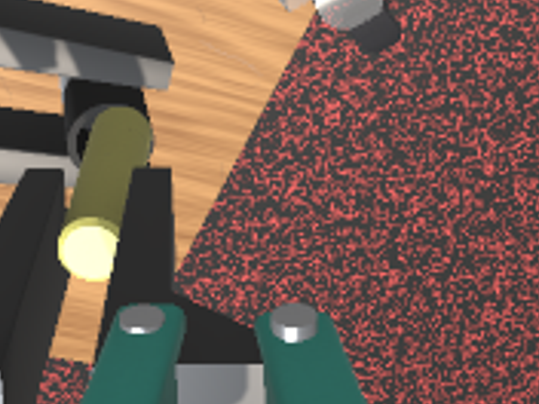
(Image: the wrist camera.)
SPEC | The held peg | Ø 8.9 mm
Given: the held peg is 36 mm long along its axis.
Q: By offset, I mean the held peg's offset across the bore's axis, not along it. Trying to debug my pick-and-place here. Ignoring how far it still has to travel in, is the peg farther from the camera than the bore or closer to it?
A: Closer
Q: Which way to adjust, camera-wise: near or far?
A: Far.
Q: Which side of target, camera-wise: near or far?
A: Near.
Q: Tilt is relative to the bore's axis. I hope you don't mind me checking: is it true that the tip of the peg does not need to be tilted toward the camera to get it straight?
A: No
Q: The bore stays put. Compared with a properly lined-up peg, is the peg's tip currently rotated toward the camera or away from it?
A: The tip is rotated 3° away from the camera.
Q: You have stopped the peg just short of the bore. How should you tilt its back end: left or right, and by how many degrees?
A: Right, 11°
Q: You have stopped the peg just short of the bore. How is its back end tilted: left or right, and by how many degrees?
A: Left, 11°
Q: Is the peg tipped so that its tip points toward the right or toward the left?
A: Its tip points toward the right.
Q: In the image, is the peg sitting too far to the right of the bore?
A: Yes
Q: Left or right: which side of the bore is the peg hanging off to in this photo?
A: right
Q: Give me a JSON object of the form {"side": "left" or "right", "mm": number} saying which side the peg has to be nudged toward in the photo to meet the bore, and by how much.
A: {"side": "left", "mm": 1.9}
